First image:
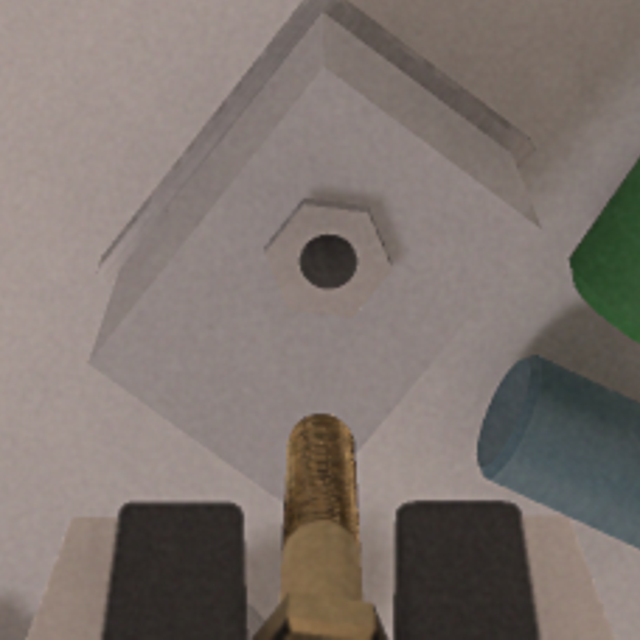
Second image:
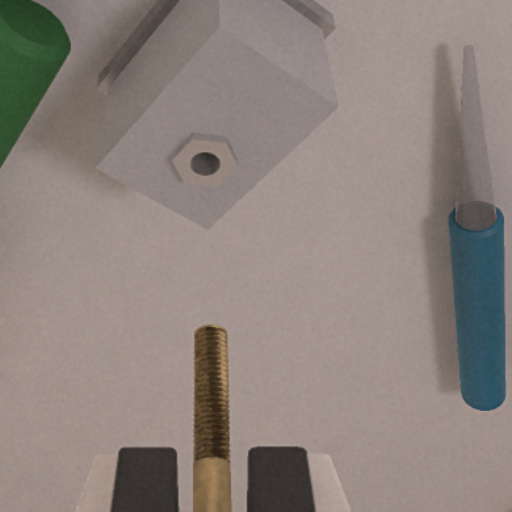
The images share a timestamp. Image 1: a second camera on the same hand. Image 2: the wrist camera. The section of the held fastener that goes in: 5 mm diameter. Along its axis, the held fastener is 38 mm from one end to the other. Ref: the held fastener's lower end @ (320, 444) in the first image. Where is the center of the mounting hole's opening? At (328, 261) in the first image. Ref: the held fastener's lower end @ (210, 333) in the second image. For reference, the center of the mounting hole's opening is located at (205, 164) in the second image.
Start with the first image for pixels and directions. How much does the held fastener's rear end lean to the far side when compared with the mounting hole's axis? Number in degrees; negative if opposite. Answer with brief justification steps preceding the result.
Tip at (320, 444)
20 mm back along its center line: (321, 557)
If it were straight, that would be at (321, 588)
The difference has a component of 30.0 px to the near side
At about 15.0 px/mm, that's 30.0 / 15.0 = 2.0 mm
Its rear end leans asin(2.0 / 20) = 6° that way, so its tip points to the far side
=> -6
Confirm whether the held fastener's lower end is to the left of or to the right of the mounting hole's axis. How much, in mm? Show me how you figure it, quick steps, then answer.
Tip at (320, 444), mounting hole at (328, 261)
Gap along the axis ≈ 39.2 mm
Pushed straight in, it lands at (319, 262)
Its miss has a component of 8.7 px left
Scale that way ≈ 10.47 px/mm
Offset = 8.7 / 10.47 = 0.8 mm
=> 0.8 mm left
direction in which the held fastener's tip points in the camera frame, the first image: [0.02, -0.07, 1.00]
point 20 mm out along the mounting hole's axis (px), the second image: (205, 241)
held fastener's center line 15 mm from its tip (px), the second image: (211, 428)
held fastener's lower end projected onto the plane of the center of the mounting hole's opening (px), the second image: (209, 163)
